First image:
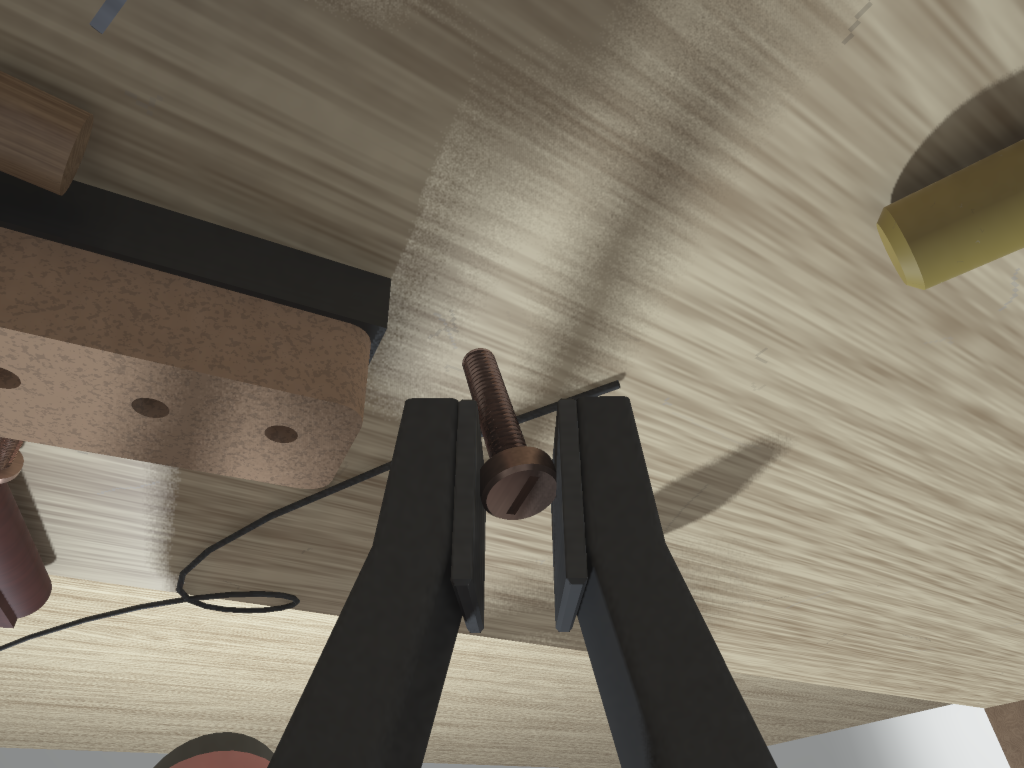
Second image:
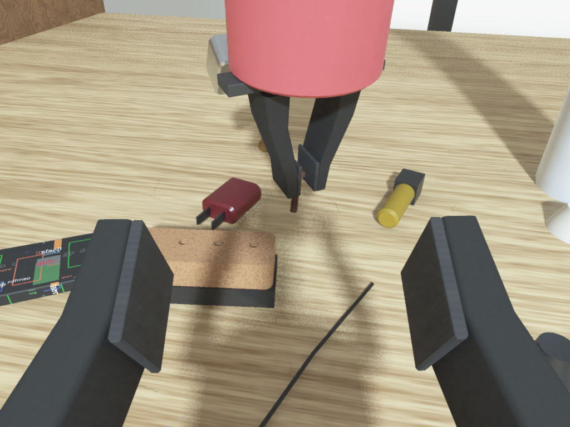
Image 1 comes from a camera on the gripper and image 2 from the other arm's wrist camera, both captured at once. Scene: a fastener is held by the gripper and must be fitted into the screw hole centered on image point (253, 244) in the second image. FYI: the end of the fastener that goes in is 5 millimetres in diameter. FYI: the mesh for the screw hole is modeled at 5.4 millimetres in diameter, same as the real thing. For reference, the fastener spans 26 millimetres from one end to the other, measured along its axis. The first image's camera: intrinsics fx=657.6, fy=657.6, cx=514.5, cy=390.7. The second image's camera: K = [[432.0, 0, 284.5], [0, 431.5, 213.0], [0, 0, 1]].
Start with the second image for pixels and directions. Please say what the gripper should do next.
Tilt the fastener's rear end 4° to the left and 16° nearer to the camera, pivoting on its tip. Shift the fastener 23 mm to the left and 32 mm nearer to the camera. Then guide it straight in.
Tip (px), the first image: [478, 360]
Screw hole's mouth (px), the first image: [281, 434]
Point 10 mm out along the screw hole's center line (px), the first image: [271, 486]
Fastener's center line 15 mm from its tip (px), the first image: [500, 429]
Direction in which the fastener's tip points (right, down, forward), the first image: [-0.23, -0.63, 0.74]
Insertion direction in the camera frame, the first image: [-0.06, -0.80, 0.60]
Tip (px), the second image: [293, 211]
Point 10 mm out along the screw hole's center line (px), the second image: [253, 230]
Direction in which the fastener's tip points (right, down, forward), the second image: [-0.10, 0.95, 0.31]
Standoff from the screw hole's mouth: 2 mm
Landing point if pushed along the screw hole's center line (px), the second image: [293, 214]
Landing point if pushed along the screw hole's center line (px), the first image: [478, 351]
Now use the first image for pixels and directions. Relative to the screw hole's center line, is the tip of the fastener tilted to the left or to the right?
Left
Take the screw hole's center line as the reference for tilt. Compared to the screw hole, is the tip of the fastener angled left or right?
Left.
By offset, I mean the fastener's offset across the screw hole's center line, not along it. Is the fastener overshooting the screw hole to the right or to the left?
right
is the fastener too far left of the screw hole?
no
